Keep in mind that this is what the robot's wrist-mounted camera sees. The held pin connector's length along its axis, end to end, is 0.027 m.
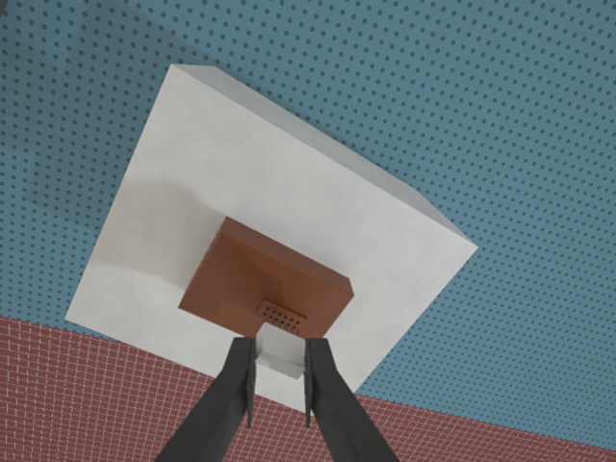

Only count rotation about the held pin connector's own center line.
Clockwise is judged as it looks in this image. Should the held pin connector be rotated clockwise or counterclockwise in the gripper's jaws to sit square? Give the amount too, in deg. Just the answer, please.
Counterclockwise, 28 deg

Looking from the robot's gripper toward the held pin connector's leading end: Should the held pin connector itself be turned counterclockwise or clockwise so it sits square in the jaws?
Counterclockwise

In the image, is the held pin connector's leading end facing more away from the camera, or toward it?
Away

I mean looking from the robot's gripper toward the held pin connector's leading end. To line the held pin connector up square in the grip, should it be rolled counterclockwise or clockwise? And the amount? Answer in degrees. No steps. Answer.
Counterclockwise, 28 deg
